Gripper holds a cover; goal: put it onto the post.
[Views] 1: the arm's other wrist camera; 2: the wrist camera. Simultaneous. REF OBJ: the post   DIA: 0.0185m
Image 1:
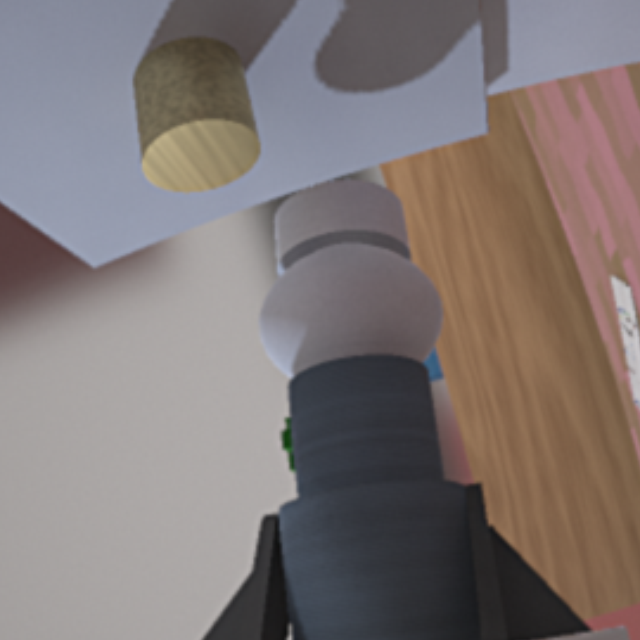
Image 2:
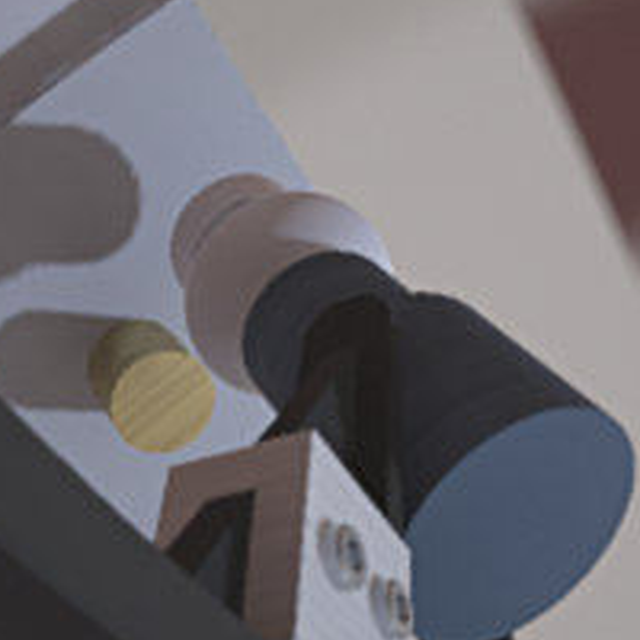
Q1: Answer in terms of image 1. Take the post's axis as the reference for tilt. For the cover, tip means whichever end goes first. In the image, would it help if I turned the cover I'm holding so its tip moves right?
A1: No
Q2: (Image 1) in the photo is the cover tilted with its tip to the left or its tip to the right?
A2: right
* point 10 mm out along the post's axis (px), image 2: (182, 426)
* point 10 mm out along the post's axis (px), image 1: (211, 211)
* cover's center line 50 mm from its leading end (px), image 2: (387, 398)
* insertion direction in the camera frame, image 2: [-0.52, -0.27, 0.81]
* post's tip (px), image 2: (164, 403)
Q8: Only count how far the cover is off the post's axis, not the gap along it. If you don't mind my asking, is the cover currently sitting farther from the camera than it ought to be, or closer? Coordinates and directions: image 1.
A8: farther
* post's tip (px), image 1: (201, 158)
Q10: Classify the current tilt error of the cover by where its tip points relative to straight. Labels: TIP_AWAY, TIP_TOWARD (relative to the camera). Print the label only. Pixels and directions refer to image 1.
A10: TIP_AWAY
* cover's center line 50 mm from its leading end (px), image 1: (371, 491)
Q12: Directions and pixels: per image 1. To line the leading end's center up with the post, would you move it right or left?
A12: left
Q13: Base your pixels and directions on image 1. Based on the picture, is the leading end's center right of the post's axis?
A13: yes
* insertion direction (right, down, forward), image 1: [-0.25, -0.95, 0.20]
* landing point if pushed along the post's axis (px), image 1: (334, 201)
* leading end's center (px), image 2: (238, 242)
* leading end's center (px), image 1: (339, 216)
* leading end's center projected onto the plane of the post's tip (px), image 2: (231, 237)
